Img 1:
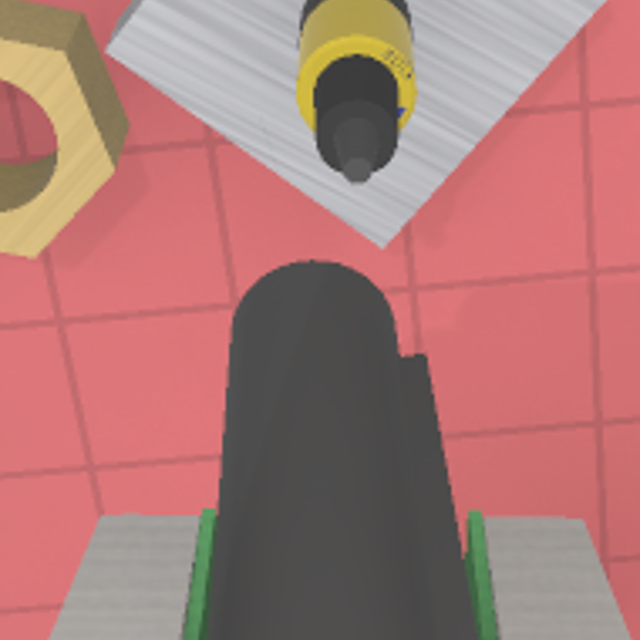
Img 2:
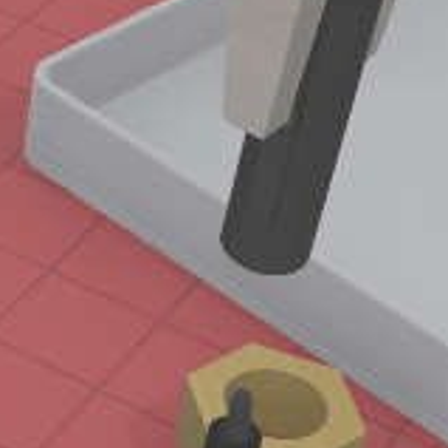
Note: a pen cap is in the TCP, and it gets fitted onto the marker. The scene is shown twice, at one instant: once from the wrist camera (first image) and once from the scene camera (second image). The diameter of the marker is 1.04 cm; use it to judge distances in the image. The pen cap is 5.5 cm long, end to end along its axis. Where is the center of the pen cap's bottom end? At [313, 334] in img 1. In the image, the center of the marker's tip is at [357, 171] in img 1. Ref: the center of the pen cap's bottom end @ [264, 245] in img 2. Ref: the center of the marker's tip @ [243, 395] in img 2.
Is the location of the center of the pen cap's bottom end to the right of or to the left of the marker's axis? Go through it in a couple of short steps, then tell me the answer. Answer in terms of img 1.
Leading end at [313, 334], marker at [357, 171]
Gap along the axis ≈ 28.4 mm
Pushed straight on, it lands at [319, 202]
Its miss has a component of 37.7 px left
Scale that way ≈ 9.28 px/mm
Offset = 37.7 / 9.28 = 4.1 mm
Answer: Left
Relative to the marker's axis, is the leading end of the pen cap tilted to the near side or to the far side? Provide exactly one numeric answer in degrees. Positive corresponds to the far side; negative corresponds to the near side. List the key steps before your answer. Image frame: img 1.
Leading end at [313, 334]
30 mm back along its center line: [320, 516]
If it were straight, that would be at [305, 537]
The difference has a component of 21.1 px to the near side
At about 11.01 px/mm, that's 21.1 / 11.01 = 1.9 mm
Its rear end leans asin(1.9 / 30) = 4° that way, so its leading end points to the far side
Answer: 4
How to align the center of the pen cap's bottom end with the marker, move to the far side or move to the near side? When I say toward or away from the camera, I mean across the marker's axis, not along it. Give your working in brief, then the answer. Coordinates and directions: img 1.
Img 1: leading end at [313, 334], marker at [357, 171]
Img 2: leading end at [264, 245], marker at [243, 395]
Let g be the gap along the axis, d the offset away from img 1's camera, and s the offset to the right in img 1
s ≈ -4.1 mm
In img 1 it looks 14.9 mm out along the axis: 0.41 g + 0.91 d + 0.03 s = 14.9
In img 2 it looks 25.1 mm out along the axis: 0.76 g + 0.28 d - 0.58 s = 25.1
Solving: g = 28.6 mm, d = 3.6 mm
Answer: Near side
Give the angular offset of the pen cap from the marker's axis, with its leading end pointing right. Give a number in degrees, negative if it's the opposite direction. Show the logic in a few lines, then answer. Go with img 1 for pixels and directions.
Leading end at [313, 334]
30 mm back along its center line: [320, 516]
If it were straight, that would be at [305, 537]
The difference has a component of 14.9 px right
At about 13.51 px/mm, that's 14.9 / 13.51 = 1.1 mm
Its rear end leans asin(1.1 / 30) = 2° that way, so its leading end points left
Answer: -2
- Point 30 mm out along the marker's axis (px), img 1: [358, 307]
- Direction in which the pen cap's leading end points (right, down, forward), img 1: [-0.04, -0.37, 0.93]
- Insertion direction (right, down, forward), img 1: [0.00, -0.43, 0.90]
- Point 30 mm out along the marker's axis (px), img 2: [272, 259]
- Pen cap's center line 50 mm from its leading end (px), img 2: [328, 7]
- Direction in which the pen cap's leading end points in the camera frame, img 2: [-0.06, 0.78, 0.63]
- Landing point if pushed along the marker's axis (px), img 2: [238, 373]
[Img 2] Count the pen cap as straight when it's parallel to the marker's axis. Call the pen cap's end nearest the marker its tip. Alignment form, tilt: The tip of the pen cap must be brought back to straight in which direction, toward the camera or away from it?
The tip must be brought back 4° toward the camera.
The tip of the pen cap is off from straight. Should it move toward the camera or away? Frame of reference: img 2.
toward
